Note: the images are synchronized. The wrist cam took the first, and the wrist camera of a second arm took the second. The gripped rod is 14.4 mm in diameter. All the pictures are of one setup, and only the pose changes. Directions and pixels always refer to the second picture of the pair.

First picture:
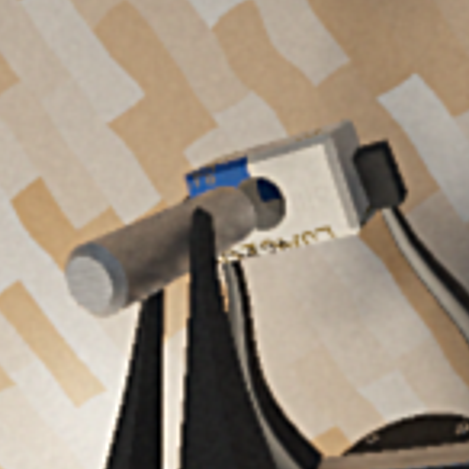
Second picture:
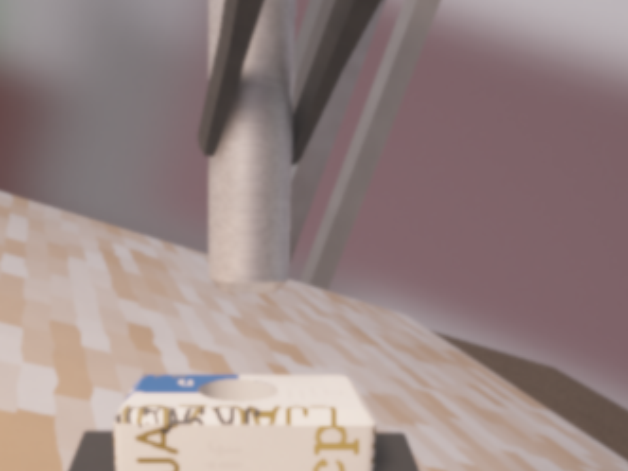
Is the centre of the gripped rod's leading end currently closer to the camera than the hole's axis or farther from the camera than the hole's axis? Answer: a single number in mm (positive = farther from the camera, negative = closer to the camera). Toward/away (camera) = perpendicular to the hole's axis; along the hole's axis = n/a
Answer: 2.7
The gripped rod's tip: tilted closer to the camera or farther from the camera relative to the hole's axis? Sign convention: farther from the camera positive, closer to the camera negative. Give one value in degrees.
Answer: -4
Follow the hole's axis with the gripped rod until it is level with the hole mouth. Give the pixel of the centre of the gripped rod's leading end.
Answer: (248, 385)

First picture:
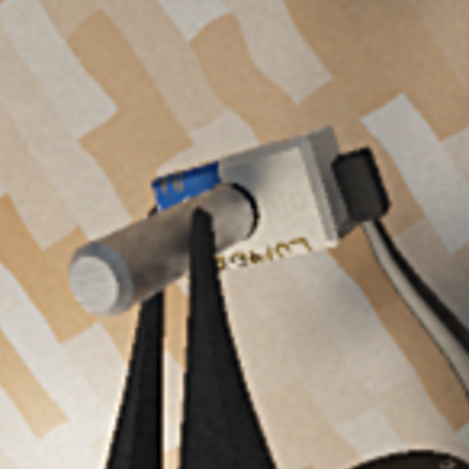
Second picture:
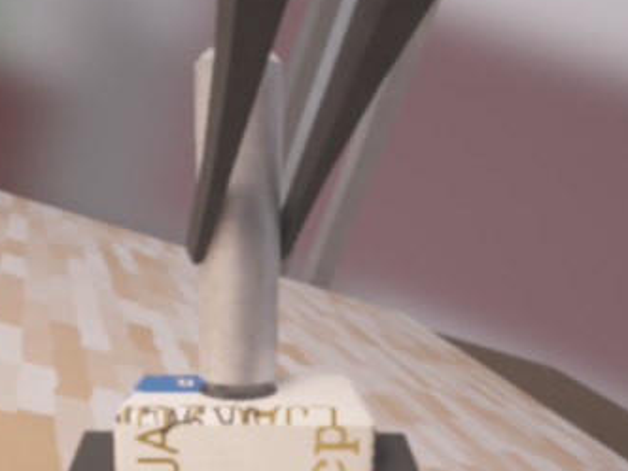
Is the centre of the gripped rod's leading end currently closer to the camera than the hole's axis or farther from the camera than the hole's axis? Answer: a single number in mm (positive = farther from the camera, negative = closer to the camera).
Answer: 0.0
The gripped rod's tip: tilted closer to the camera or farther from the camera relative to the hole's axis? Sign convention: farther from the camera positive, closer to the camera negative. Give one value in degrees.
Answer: 0
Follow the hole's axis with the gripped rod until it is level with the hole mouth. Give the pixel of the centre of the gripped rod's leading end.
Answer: (238, 389)

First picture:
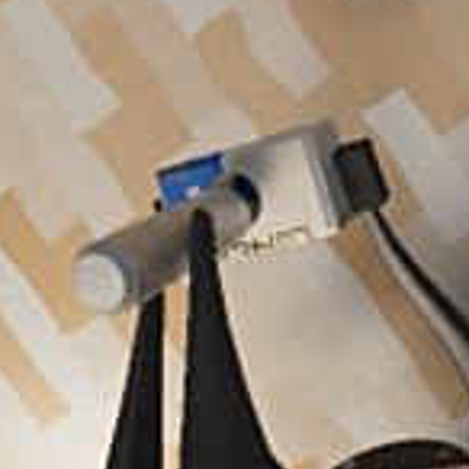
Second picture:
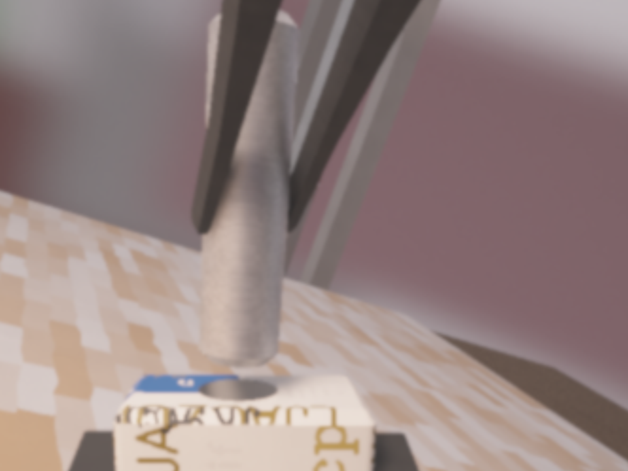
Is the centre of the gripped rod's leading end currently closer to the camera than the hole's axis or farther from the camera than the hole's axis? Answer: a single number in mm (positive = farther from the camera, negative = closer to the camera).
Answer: -1.9
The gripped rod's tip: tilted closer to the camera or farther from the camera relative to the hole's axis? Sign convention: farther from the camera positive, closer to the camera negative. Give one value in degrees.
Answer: 0
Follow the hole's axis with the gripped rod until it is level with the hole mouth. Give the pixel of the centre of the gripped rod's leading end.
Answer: (238, 392)

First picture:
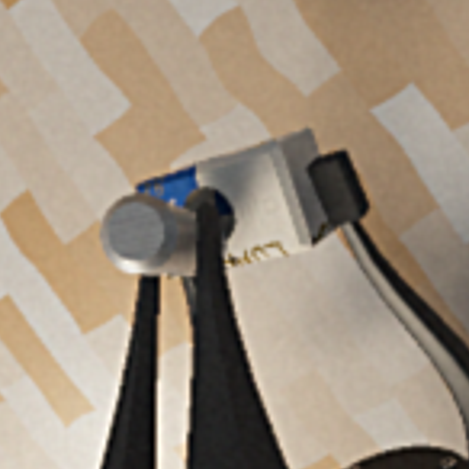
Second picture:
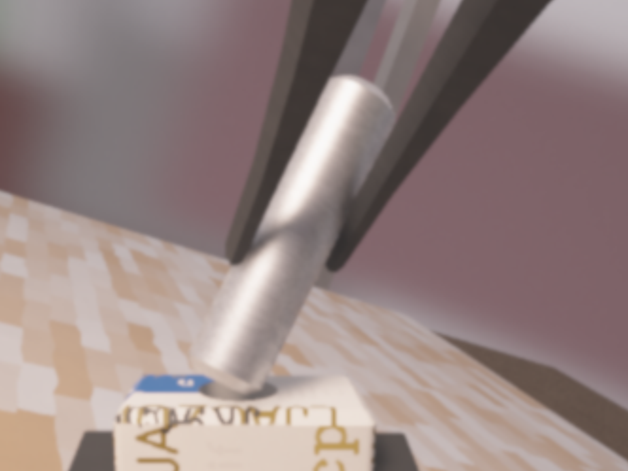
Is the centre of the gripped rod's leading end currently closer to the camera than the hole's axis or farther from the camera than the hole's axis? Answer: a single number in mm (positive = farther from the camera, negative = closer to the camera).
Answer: -6.4
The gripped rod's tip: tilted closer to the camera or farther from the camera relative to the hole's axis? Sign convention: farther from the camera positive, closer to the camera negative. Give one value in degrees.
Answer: -15
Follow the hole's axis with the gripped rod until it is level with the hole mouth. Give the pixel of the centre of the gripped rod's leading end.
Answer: (219, 399)
